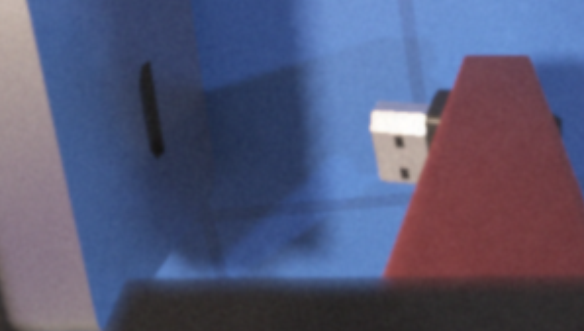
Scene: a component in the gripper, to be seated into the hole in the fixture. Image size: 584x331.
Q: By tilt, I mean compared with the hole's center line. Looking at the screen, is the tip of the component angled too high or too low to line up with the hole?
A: Too high

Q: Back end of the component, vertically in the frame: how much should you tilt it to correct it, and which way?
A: 4.4°, up

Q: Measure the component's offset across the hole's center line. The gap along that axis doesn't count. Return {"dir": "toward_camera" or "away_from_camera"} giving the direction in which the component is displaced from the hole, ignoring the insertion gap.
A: {"dir": "away_from_camera"}

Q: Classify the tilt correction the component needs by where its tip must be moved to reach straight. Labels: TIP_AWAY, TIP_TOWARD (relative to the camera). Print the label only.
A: TIP_TOWARD

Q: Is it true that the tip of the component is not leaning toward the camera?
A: Yes

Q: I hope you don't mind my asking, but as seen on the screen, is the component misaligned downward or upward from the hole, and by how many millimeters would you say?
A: Downward, 5.2 mm

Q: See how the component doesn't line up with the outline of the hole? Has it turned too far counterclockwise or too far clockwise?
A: counterclockwise

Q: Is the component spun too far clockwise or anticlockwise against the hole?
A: anticlockwise

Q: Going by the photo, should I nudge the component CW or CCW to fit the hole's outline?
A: Nudge it 16.9° CW.
